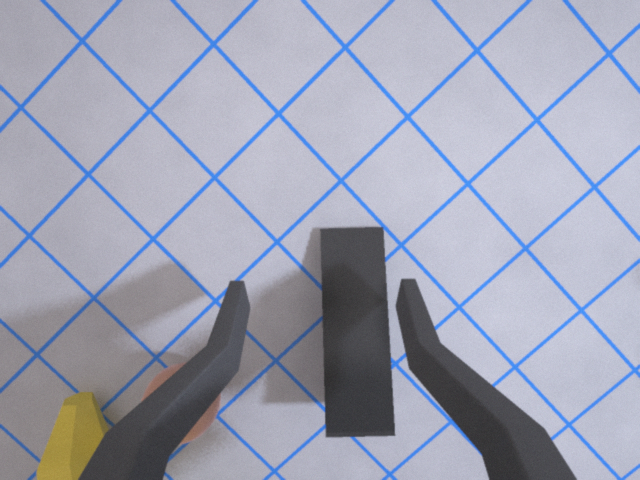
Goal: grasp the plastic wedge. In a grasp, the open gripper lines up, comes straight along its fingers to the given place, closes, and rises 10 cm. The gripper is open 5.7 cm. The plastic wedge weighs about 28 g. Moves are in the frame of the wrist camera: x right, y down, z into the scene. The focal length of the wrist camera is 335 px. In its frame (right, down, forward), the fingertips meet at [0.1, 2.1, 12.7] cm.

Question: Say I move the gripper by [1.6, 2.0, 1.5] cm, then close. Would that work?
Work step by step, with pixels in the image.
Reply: Open fingertips: [293, 337] and [427, 335]
Their height above the table: 1.0 cm
Way in: clear.
The fingers overlap it by 1.9 cm from their tips.
Width at the pads: 2.7 cm
Once gripped, the pads press on it head-on.
Weight: about 28 g
Center of mass: [355, 346]
The pads can hold that.
Answer: Yes.
